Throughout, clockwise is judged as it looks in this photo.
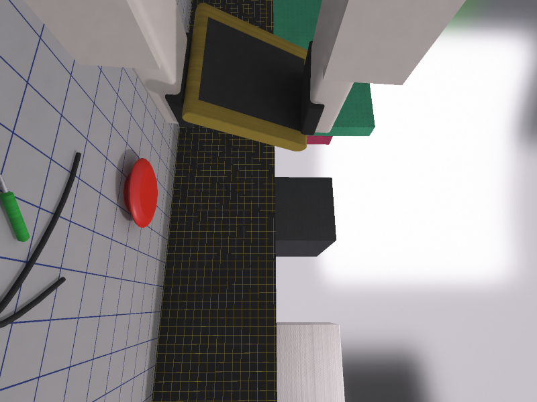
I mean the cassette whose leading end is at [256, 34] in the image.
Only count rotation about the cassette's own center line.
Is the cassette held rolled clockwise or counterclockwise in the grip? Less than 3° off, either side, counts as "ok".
Clockwise
